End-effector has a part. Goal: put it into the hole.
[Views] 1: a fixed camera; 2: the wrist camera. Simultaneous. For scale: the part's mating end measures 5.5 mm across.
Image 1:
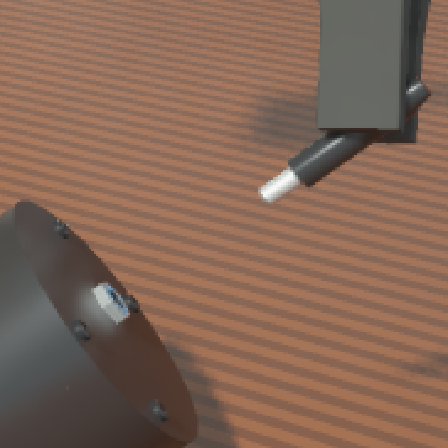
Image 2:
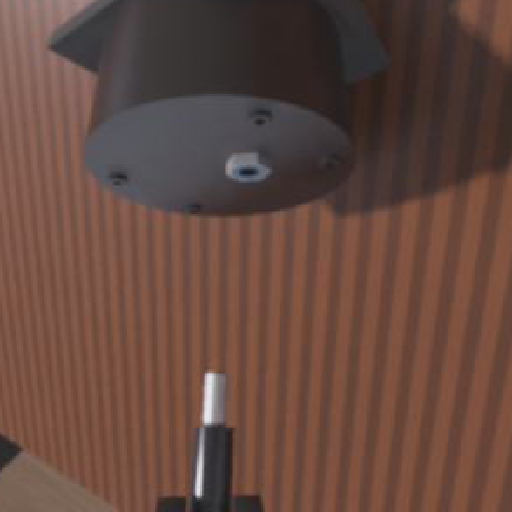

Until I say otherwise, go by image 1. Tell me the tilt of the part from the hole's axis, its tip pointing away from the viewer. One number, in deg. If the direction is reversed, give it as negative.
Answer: 2.1
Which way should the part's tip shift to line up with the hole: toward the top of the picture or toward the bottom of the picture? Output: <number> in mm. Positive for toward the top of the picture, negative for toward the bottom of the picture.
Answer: 0.3
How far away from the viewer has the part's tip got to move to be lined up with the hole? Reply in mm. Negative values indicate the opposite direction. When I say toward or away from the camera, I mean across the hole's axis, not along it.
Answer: 8.0
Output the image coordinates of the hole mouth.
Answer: (116, 299)
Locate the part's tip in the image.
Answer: (263, 198)
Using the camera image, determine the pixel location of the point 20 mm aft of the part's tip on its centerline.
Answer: (327, 153)
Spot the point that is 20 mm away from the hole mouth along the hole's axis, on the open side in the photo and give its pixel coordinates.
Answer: (174, 258)
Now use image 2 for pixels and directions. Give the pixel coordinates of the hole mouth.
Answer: (248, 172)
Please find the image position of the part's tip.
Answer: (217, 372)
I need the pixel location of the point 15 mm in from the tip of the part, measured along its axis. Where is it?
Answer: (213, 449)
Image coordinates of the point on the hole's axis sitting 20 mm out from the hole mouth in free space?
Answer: (249, 241)
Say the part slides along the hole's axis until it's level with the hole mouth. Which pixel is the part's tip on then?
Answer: (221, 175)
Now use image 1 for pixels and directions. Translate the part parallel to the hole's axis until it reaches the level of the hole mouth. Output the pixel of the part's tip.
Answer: (111, 304)
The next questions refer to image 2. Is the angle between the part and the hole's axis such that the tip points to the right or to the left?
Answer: Right
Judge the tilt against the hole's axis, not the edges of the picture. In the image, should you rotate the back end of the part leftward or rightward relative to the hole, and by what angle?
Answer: Rightward, 2.2°
